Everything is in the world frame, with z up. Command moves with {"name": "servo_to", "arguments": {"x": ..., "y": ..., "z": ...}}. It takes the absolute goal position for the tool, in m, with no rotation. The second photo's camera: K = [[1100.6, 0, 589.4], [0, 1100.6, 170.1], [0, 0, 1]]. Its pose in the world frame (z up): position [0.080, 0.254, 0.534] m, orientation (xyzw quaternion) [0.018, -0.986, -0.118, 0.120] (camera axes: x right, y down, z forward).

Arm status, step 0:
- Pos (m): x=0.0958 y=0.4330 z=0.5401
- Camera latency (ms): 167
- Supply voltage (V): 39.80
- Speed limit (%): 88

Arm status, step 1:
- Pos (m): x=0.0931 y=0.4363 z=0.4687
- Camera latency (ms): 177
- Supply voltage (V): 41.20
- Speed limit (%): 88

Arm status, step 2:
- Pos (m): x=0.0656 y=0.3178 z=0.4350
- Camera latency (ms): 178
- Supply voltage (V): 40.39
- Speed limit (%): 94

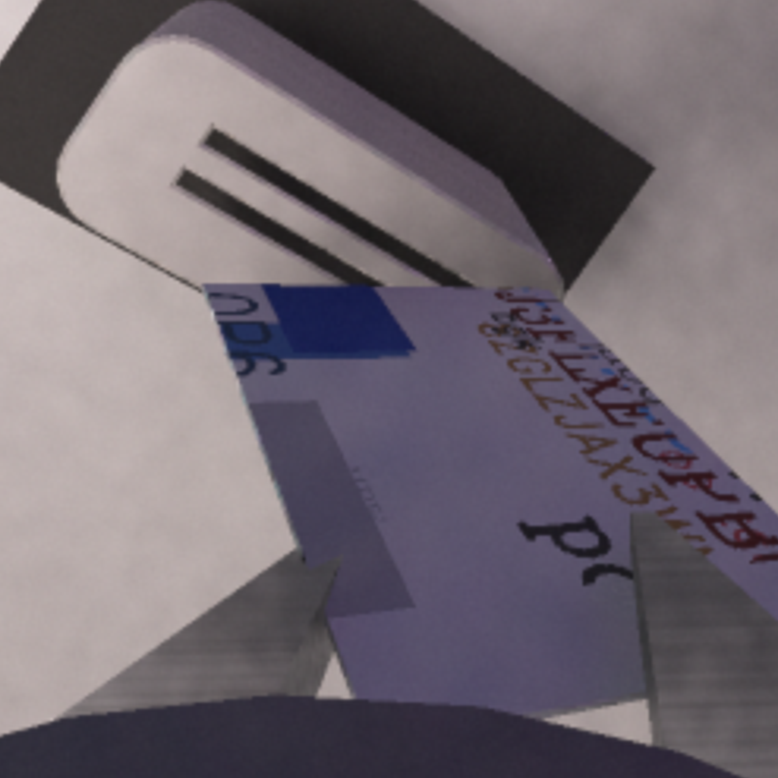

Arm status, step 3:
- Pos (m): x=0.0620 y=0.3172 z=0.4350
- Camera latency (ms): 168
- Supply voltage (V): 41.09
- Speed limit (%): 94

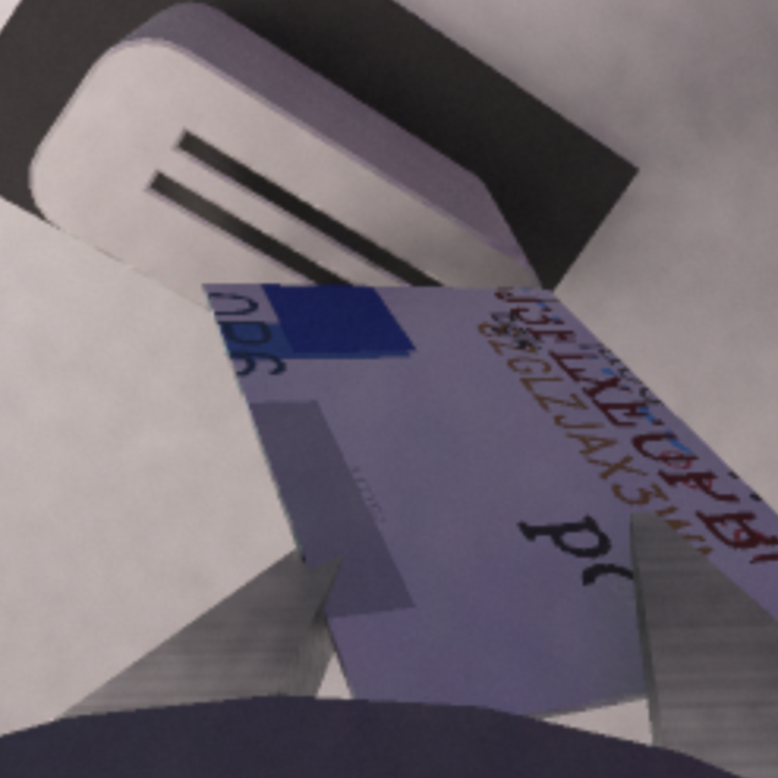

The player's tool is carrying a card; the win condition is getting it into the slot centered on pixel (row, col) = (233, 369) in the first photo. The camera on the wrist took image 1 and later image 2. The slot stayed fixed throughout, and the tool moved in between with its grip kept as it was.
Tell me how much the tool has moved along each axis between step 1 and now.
x=-0.0311 y=-0.1191 z=-0.0337

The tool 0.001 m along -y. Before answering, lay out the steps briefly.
Now at x=0.0620 y=0.3172 z=0.4350
Move by x=0.0000 y=-0.0010 z=0.0000
x: 0.0620 + 0.0000 = 0.0620
y: 0.3172 - 0.0010 = 0.3162
z: 0.4350 + 0.0000 = 0.4350
Answer: {"name": "servo_to", "arguments": {"x": 0.0620, "y": 0.3162, "z": 0.4350}}
